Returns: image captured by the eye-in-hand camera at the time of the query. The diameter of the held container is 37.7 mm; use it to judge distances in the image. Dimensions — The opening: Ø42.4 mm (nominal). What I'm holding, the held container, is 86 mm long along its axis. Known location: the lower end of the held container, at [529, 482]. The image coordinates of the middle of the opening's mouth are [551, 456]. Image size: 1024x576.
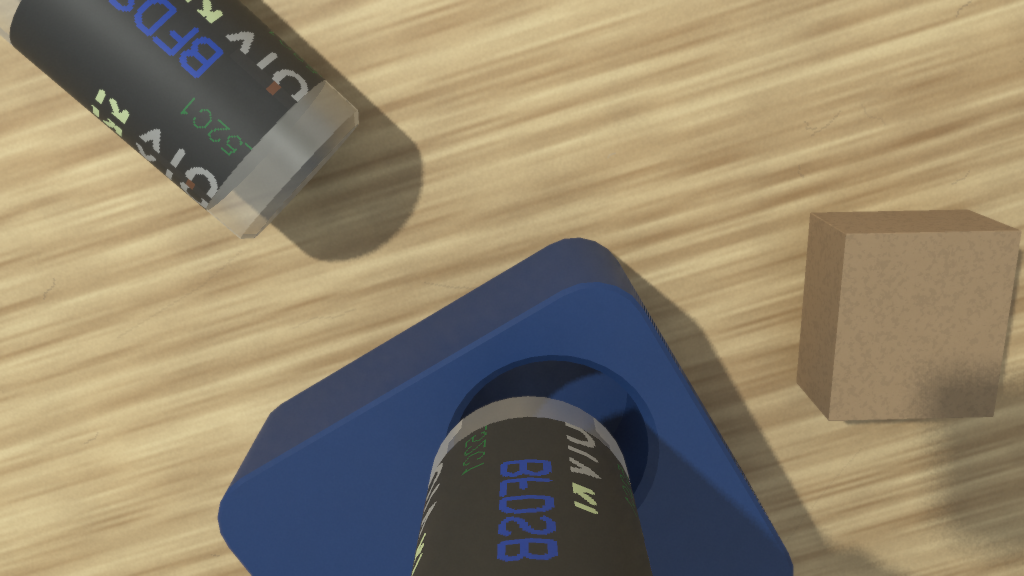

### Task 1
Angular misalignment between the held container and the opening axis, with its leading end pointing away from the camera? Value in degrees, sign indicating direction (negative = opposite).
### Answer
0
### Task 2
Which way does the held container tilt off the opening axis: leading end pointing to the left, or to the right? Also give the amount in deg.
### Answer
right, 2°
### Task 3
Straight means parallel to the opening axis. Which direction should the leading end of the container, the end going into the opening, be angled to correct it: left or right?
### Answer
left
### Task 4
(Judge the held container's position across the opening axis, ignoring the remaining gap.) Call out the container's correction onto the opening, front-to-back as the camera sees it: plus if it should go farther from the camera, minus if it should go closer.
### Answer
+5 mm
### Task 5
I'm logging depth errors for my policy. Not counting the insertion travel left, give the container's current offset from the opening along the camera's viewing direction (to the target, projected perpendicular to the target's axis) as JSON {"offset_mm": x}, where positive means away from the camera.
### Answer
{"offset_mm": -5}
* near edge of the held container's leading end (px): [519, 402]
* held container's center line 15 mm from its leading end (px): [530, 524]
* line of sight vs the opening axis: 27°
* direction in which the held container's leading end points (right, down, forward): [0.00, -0.29, 0.96]
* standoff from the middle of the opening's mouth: 0.020 m
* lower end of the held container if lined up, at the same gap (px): [558, 503]
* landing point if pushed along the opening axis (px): [525, 436]
